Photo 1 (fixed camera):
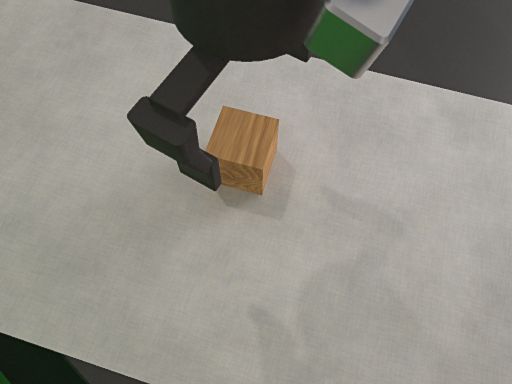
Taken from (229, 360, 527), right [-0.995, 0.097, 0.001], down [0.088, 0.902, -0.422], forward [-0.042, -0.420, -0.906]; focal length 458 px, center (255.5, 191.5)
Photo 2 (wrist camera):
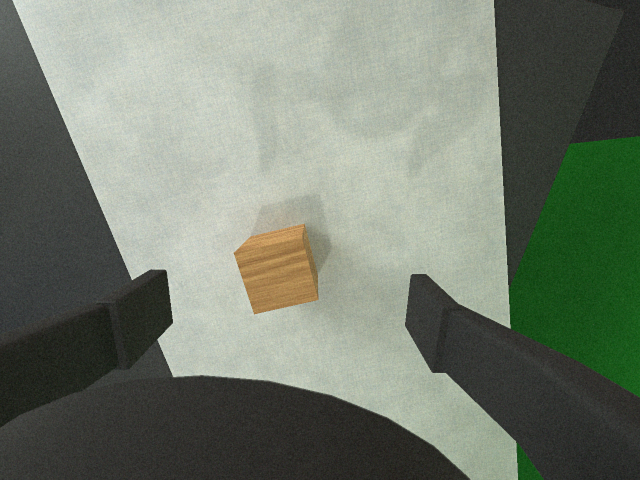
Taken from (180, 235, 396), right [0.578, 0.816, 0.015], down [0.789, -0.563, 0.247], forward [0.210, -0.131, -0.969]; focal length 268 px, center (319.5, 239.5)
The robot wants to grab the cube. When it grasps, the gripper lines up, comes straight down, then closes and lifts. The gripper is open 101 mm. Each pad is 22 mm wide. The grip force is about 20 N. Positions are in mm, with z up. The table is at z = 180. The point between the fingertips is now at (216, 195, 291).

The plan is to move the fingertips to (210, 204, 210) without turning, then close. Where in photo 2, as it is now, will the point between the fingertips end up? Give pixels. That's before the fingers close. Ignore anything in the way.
(306, 233)

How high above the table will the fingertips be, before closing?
30 mm

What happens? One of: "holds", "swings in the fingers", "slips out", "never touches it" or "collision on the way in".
holds

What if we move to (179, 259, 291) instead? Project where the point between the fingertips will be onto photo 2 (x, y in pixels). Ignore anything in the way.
(370, 130)

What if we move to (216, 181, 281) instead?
(267, 305)

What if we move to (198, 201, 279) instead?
(278, 251)
